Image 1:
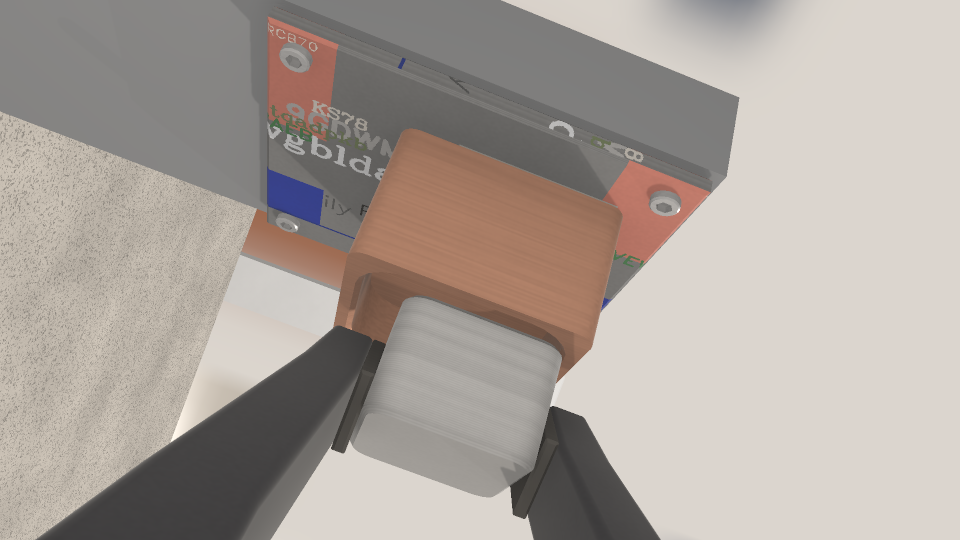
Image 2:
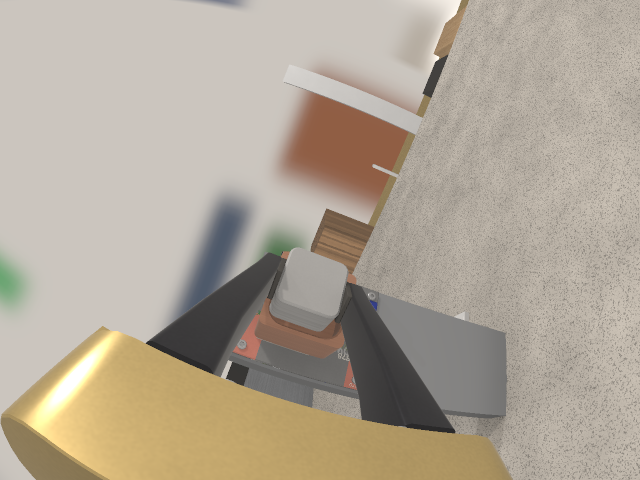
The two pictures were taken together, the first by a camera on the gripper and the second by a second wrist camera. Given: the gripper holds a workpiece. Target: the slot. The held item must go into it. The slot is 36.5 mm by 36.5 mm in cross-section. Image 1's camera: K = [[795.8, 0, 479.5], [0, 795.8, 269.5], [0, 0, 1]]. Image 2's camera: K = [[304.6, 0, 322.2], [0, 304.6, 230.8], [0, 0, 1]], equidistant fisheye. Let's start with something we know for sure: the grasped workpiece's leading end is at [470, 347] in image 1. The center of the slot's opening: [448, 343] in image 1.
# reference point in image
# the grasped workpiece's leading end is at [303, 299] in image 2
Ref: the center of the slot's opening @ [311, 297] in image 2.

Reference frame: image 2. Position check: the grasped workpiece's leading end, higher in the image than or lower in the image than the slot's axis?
Lower
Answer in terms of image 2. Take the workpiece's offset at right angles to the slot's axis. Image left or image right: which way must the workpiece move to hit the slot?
Image right
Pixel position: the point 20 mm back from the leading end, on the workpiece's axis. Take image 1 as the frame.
[437, 450]
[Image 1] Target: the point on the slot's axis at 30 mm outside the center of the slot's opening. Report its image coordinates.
[394, 501]
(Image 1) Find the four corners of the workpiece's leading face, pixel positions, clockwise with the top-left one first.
[413, 290], [563, 347], [518, 394], [389, 346]
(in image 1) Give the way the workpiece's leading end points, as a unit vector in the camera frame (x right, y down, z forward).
[0.28, -0.83, 0.49]
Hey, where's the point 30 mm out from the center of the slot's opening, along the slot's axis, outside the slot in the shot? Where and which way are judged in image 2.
[329, 271]
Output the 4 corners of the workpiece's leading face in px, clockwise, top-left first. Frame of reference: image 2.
[285, 267], [334, 285], [322, 332], [268, 313]
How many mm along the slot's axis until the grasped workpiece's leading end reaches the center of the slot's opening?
0.2 mm
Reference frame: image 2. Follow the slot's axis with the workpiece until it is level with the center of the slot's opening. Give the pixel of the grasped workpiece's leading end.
[303, 299]
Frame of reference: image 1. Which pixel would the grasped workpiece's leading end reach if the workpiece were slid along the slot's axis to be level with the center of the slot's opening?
[470, 346]
